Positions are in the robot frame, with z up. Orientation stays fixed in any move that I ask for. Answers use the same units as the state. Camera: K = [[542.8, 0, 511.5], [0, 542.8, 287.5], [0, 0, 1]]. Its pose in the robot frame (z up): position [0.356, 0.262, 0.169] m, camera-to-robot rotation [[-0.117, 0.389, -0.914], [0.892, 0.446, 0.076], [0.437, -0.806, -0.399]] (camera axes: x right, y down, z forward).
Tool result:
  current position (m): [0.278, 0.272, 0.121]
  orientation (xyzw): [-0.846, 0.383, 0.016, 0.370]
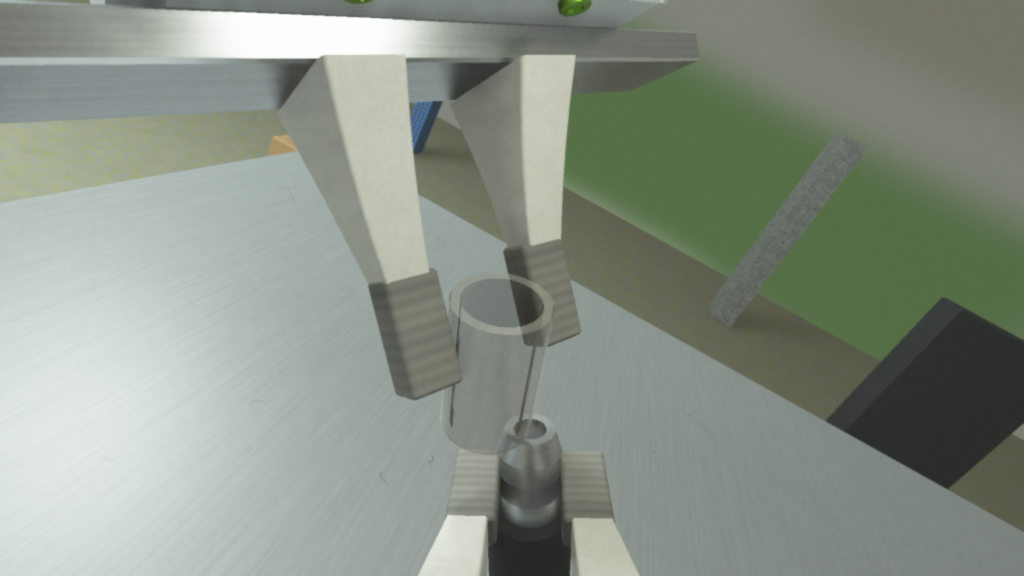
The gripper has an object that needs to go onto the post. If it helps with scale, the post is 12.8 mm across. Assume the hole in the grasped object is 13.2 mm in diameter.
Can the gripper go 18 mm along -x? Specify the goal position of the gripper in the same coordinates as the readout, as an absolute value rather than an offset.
[0.260, 0.272, 0.121]
